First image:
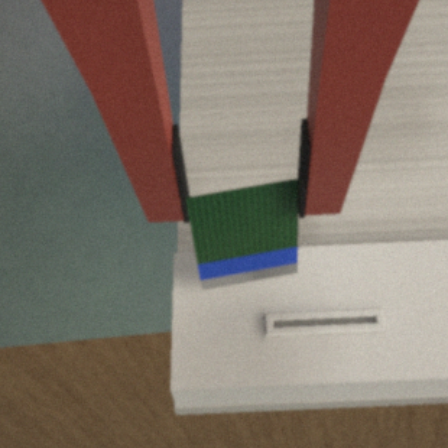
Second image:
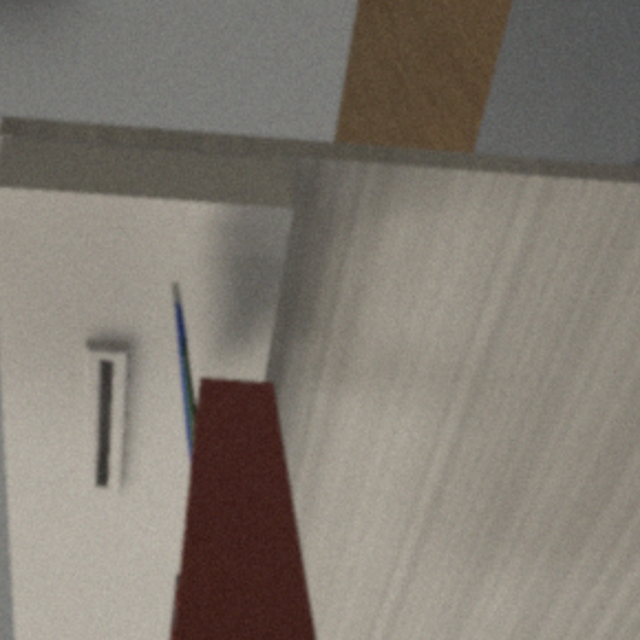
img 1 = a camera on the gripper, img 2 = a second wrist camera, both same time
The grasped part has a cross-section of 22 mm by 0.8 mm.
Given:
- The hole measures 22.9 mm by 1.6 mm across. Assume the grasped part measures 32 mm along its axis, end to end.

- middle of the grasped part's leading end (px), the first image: x=249, y=280
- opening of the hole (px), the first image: x=324, y=321
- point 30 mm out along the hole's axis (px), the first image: x=334, y=253
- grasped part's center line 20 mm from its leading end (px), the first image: x=245, y=226
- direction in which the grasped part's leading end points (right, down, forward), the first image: [0.06, 0.66, 0.75]
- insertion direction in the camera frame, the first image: [0.04, 0.60, 0.80]
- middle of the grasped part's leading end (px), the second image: x=181, y=357
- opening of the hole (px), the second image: x=104, y=427
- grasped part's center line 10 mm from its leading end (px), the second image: x=189, y=413
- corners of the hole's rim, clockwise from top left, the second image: x=100, y=361, x=113, y=362, x=108, y=487, x=96, y=486
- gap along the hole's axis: 4 mm
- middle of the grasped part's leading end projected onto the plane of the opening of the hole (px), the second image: x=181, y=336
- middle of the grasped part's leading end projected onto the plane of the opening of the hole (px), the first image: x=250, y=288

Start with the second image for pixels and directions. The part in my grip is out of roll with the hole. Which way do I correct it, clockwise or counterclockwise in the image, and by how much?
Clockwise, by 8°.

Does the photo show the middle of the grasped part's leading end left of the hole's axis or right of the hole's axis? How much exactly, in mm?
9 mm right

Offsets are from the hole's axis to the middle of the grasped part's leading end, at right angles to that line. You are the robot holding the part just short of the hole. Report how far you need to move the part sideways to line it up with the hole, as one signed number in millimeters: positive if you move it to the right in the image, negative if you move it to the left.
-9 mm

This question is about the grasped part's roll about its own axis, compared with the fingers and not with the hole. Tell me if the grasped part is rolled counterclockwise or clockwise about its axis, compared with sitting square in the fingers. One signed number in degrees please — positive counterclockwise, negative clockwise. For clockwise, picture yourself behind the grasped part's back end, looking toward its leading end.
+8

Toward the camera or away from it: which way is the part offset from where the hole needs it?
Toward

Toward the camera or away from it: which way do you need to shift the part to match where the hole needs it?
Away

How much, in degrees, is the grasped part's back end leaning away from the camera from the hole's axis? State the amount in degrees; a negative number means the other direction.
-1
